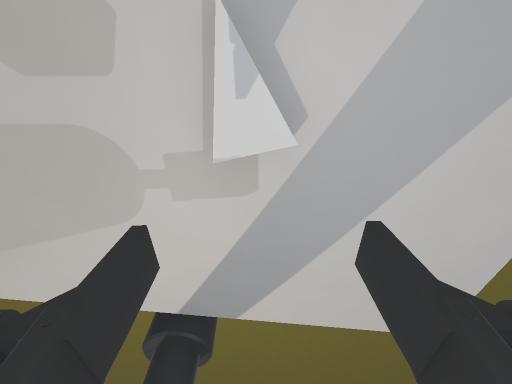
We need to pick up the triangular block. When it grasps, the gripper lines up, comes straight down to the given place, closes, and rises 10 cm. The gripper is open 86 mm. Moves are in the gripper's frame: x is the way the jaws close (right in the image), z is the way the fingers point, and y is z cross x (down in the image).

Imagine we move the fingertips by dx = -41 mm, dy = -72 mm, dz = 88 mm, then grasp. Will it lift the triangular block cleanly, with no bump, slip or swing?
No
